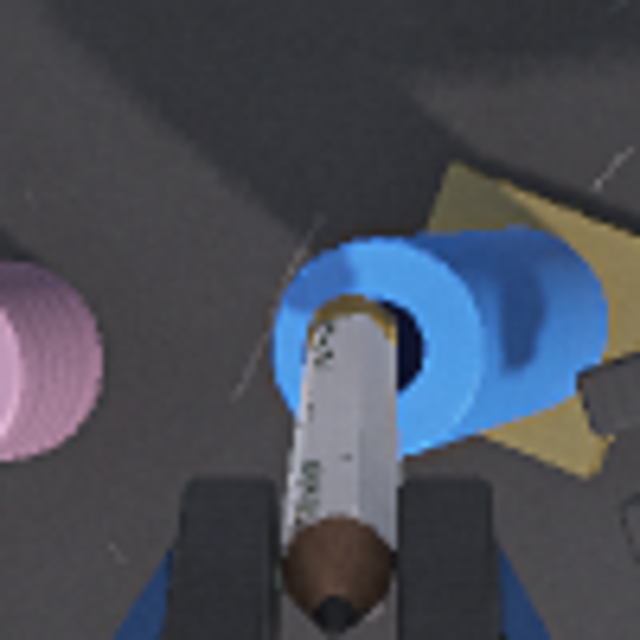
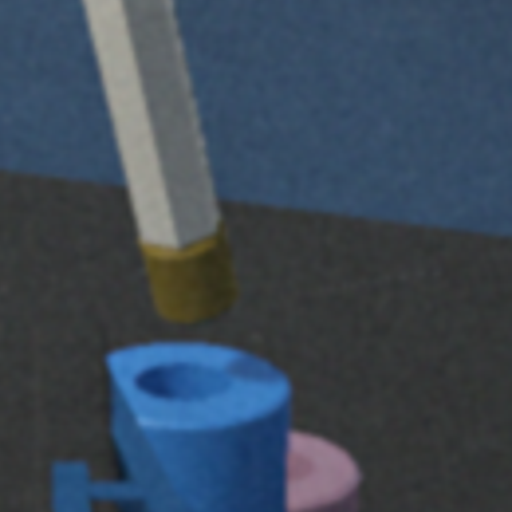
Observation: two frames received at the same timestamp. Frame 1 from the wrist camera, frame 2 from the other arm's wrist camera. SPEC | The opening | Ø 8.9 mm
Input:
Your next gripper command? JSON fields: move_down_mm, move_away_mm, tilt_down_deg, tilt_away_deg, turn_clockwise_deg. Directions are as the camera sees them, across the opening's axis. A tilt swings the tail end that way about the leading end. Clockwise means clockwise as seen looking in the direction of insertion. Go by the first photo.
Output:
{"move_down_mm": 1.4, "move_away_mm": 0.4, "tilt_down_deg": -11, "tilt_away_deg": 14, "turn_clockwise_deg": 0}
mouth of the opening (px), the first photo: [375, 349]
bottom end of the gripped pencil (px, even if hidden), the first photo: [351, 336]
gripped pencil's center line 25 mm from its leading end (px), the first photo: [348, 397]
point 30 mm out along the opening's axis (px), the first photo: [266, 370]
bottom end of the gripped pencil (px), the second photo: [199, 306]
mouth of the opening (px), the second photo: [183, 381]
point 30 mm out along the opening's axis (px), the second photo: [185, 62]
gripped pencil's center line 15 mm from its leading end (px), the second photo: [166, 165]
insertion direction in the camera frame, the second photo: [0.01, 0.98, 0.22]
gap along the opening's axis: 7 mm
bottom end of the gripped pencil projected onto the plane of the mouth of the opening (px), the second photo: [198, 383]
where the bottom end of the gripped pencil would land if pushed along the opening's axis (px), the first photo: [376, 332]
